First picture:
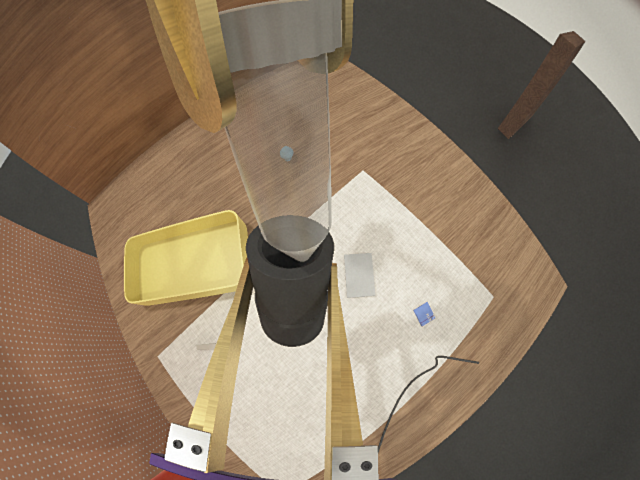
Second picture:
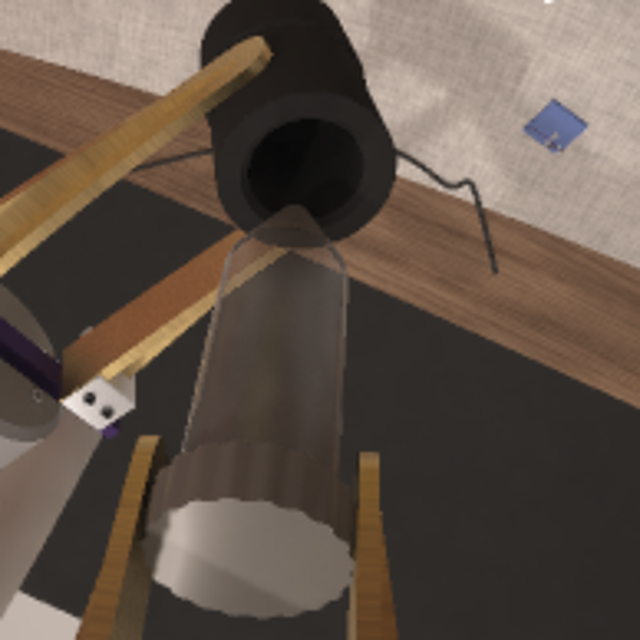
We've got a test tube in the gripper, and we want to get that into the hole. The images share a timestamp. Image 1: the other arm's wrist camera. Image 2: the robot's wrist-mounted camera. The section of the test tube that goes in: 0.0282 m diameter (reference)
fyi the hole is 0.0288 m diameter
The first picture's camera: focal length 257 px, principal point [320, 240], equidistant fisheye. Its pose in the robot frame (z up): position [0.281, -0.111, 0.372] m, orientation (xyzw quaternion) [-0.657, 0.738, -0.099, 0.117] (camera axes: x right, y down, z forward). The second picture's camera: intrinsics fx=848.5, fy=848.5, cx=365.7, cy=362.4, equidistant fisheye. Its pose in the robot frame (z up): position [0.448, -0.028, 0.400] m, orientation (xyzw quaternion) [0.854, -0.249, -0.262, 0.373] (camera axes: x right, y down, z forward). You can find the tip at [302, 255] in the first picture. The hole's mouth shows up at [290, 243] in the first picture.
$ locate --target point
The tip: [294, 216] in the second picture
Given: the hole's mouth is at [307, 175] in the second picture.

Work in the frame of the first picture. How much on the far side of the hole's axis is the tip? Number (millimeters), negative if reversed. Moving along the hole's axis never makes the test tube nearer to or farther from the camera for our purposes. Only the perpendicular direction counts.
-9.3
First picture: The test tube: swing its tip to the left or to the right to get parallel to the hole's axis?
Left
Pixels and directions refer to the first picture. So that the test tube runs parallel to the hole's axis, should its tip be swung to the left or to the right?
Left
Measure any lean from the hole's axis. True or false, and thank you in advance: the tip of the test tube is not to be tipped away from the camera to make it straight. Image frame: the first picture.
True
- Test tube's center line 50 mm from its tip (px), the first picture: [286, 172]
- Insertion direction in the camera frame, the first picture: [-0.07, 0.70, 0.71]
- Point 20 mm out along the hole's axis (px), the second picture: [320, 219]
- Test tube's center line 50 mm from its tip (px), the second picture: [274, 352]
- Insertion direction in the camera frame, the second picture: [-0.19, -0.67, 0.72]
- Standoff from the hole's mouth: 1.8 mm
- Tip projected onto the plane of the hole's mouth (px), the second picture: [293, 212]
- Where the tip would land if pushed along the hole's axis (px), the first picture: [302, 257]
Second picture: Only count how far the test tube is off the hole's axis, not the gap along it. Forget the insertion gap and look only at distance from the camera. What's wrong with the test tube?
Too far from the camera.
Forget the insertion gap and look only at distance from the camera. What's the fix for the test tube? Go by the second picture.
Move it toward the camera.
